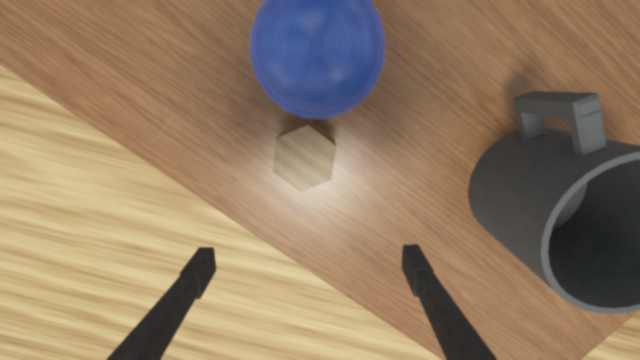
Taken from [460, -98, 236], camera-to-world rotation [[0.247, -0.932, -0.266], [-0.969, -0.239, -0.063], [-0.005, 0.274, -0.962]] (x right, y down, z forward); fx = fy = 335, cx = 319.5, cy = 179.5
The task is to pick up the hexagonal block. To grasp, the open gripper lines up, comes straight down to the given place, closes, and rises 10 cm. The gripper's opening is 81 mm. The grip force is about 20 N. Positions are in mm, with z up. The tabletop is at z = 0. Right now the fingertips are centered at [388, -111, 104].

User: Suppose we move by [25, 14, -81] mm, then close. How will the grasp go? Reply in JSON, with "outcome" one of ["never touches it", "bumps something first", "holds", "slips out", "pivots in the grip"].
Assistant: {"outcome": "holds"}
